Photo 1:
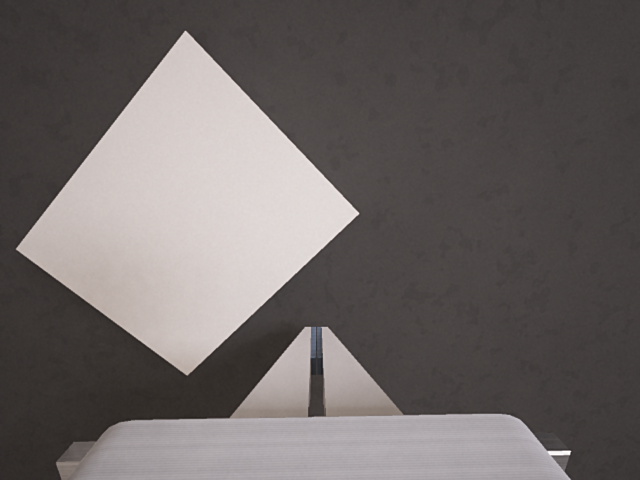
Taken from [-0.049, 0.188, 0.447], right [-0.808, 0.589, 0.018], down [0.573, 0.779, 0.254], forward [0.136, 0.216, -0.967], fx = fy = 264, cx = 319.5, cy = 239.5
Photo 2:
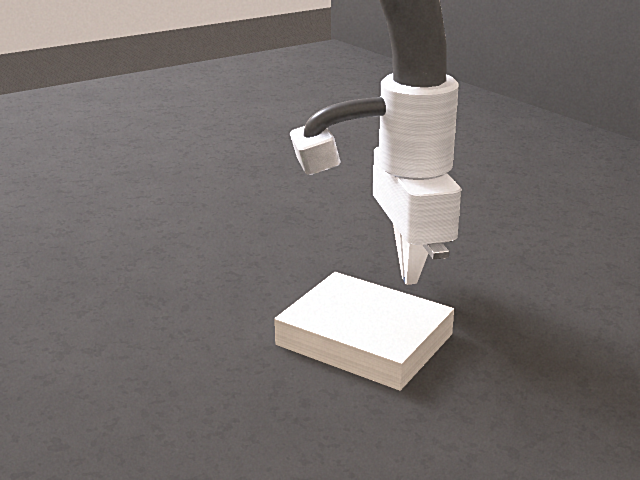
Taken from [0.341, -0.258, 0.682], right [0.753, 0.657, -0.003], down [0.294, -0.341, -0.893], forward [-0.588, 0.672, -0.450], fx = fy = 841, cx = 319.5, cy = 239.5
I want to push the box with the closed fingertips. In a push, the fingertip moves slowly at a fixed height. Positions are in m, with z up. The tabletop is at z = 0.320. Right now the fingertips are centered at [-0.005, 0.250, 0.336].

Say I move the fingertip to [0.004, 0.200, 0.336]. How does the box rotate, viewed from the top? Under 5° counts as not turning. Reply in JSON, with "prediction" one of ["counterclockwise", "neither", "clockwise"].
{"prediction": "neither"}
